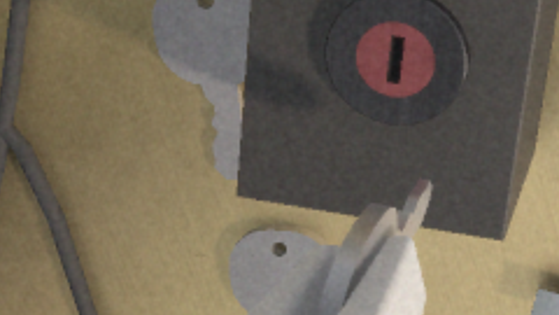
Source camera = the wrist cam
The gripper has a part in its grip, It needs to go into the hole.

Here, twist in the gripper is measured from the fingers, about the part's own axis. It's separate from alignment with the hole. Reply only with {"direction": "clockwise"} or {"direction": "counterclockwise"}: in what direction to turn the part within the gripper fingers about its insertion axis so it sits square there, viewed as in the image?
{"direction": "counterclockwise"}
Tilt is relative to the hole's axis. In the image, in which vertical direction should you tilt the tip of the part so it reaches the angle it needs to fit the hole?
Up
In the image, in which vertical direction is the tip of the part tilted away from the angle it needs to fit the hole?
Down
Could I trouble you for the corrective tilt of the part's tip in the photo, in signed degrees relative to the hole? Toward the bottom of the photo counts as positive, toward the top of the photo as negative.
-2.5°
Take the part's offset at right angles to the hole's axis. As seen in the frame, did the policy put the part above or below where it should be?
Below
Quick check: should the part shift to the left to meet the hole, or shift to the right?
It should shift to the left.
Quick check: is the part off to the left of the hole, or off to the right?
It's off to the right.
